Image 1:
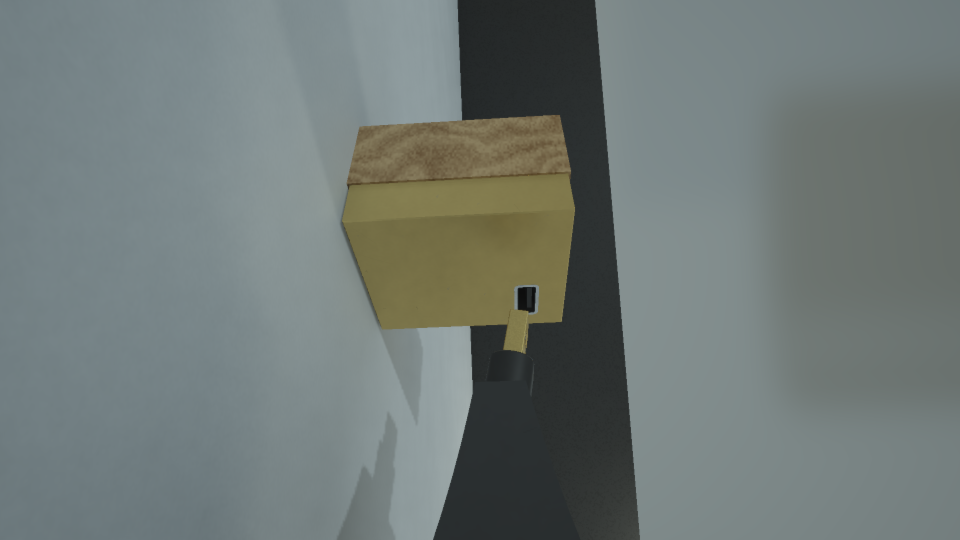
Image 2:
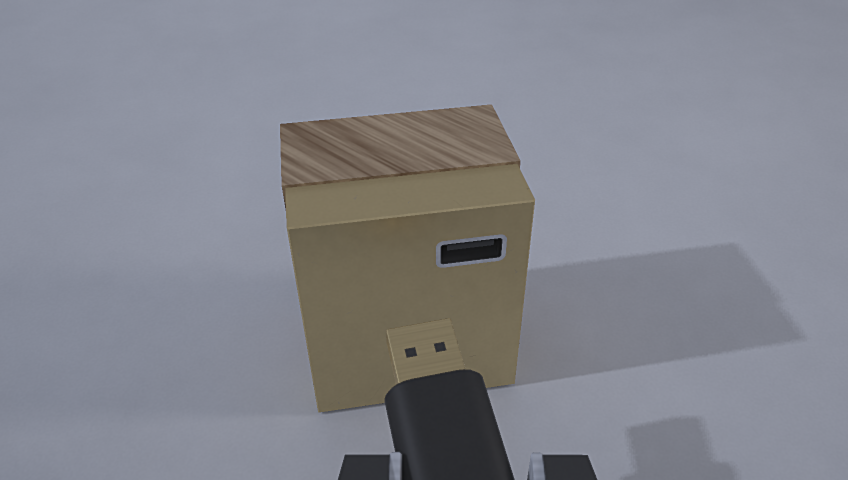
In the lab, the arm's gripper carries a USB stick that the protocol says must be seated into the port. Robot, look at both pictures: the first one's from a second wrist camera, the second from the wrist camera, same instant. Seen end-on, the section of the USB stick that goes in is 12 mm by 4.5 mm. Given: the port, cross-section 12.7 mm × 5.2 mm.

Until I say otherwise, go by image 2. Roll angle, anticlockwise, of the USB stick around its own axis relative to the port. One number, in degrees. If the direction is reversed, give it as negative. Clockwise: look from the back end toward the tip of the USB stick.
0
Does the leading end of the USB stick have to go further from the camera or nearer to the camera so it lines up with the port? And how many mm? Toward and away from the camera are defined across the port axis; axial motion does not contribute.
0 mm
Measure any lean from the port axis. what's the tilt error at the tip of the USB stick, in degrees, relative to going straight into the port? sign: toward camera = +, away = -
+12°
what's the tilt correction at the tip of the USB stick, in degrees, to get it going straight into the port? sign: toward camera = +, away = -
-12°
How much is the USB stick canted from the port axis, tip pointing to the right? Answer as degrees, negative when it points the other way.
-1
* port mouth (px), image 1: [526, 300]
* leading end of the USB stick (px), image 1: [519, 322]
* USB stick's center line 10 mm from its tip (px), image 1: [513, 358]
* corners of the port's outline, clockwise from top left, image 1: [517, 287], [536, 286], [534, 312], [517, 313]
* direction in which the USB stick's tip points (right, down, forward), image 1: [0.18, -0.79, 0.58]
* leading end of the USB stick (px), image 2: [418, 329]
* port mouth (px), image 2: [471, 251]
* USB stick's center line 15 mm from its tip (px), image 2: [437, 403]
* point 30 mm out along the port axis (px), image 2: [510, 364]
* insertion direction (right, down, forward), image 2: [-0.18, -0.62, 0.76]
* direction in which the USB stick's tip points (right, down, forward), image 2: [-0.23, -0.76, 0.61]
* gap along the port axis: 16 mm
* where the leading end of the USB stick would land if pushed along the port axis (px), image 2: [404, 270]
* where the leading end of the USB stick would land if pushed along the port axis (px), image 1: [515, 271]
